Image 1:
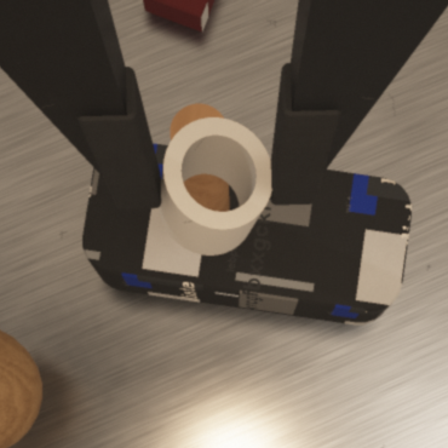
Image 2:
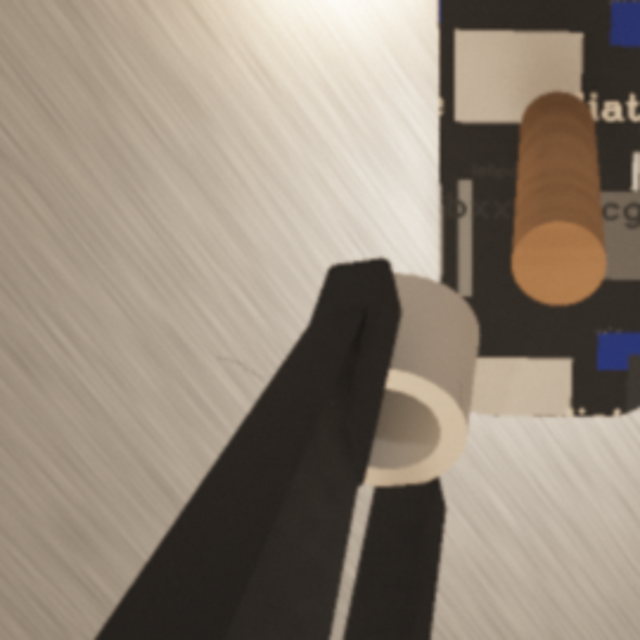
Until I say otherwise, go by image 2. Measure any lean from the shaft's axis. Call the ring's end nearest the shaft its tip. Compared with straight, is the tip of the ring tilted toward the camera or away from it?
The tip is tilted 11° toward the camera.

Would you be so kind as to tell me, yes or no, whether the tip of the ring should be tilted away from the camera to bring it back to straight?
Yes

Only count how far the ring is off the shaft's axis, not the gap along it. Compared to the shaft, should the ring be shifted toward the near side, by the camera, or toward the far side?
Toward the near side, 8.0 mm.

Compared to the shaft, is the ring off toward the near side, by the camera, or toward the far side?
Toward the far side, 8.0 mm.

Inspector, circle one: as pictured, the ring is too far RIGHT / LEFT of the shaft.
Left
